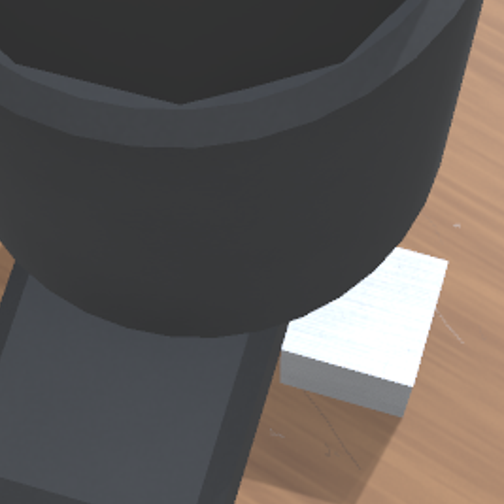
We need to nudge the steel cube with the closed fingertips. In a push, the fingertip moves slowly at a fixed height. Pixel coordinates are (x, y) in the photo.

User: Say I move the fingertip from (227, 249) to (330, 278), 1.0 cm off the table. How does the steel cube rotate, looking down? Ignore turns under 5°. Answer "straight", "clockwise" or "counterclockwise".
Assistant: clockwise
